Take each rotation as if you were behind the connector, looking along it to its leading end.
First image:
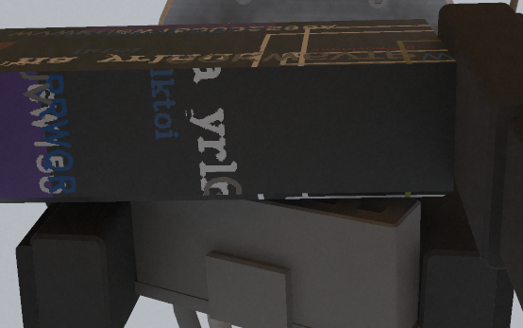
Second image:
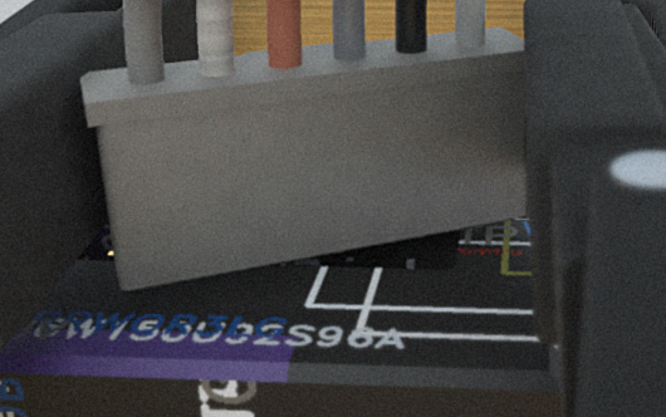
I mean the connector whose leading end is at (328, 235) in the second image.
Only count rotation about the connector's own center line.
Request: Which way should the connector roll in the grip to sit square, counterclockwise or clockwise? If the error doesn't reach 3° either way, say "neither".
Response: Clockwise
